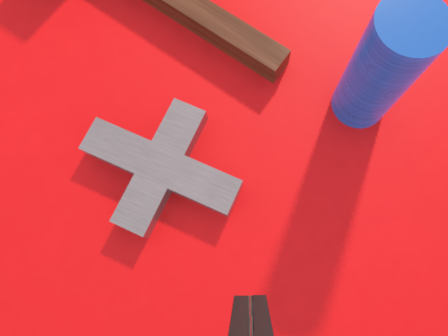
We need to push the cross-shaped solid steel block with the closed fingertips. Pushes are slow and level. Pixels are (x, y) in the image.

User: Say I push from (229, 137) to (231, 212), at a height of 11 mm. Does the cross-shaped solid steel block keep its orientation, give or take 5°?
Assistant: No.

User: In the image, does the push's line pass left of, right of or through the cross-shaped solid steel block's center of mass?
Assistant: Right of it

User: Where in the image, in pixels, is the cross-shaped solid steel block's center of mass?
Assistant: (161, 166)

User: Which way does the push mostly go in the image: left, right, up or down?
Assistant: down
